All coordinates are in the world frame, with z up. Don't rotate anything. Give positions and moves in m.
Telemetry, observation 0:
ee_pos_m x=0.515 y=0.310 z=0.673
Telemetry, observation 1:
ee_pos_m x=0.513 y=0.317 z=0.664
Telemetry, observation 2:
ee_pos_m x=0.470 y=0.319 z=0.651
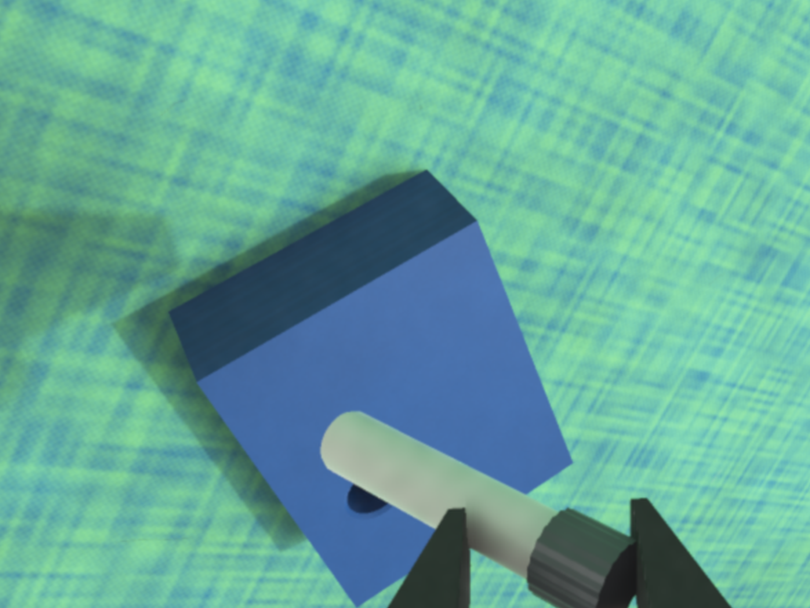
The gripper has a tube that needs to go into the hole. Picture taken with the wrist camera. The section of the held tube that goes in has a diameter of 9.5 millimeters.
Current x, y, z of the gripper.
x=0.470 y=0.319 z=0.651
